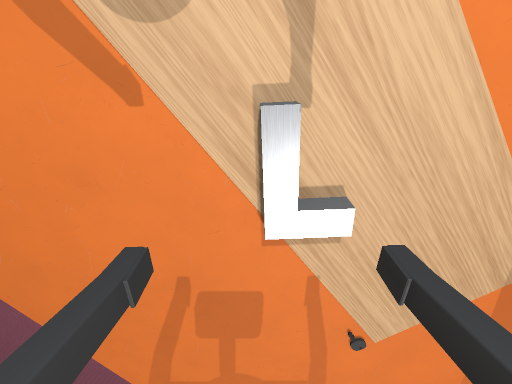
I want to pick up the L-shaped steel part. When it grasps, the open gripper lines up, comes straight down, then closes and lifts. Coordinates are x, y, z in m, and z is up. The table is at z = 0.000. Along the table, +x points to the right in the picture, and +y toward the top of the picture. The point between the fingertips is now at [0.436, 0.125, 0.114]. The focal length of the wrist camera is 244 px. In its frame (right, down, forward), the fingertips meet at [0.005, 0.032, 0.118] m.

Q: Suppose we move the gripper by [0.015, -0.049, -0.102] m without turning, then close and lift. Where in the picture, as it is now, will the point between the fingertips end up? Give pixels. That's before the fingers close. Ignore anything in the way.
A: [275, 227]

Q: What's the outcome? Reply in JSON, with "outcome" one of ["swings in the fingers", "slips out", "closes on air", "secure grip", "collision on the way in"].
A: {"outcome": "collision on the way in"}

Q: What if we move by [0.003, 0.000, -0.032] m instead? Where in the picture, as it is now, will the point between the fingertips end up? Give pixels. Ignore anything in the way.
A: [268, 222]

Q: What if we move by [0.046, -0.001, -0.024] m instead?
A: [343, 230]

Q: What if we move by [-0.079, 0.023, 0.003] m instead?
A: [84, 222]
